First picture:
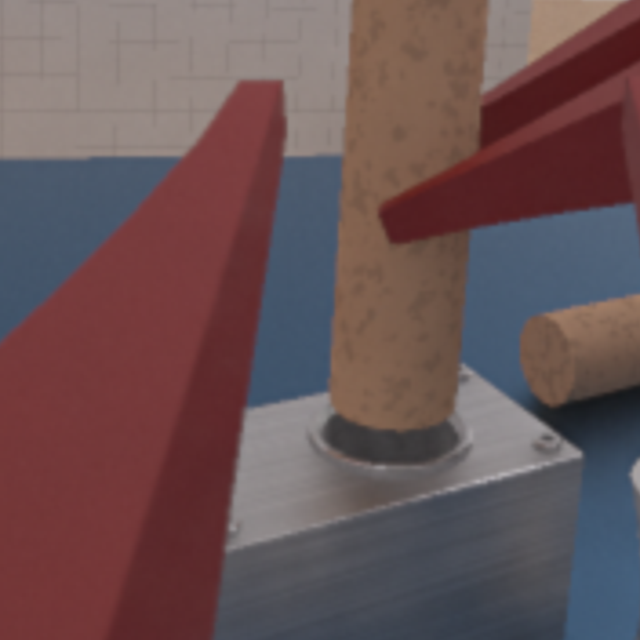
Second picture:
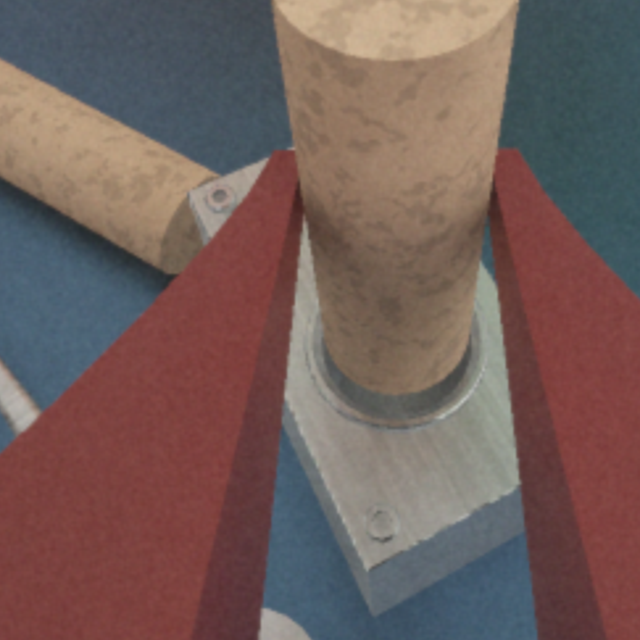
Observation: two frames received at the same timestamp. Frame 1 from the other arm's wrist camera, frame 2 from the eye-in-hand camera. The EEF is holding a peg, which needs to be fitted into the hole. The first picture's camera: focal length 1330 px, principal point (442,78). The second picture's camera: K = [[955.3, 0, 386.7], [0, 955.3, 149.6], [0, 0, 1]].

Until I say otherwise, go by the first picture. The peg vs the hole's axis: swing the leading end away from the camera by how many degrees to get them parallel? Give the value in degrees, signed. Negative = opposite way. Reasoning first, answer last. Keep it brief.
If it were straight, the peg would be seen about 63° from end-on
It's seen about 63° from end-on
Its top leans 63 - 63 = 0°
Answer: 0
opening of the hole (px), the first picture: (391,425)
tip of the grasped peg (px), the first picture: (393,398)
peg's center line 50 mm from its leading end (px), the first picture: (409,162)
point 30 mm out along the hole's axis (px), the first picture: (400,287)
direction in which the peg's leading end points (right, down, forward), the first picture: [-0.07, 0.97, 0.23]
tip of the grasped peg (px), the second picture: (396,323)
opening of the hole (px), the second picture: (396,337)
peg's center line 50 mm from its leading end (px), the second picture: (395,166)
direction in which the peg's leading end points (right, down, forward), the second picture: [0.01, 0.57, 0.82]
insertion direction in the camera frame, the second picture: [0.01, 0.57, 0.82]
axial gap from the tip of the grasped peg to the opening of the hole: 5.9 mm
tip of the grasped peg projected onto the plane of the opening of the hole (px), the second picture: (396,337)
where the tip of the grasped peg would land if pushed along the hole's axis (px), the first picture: (391,425)
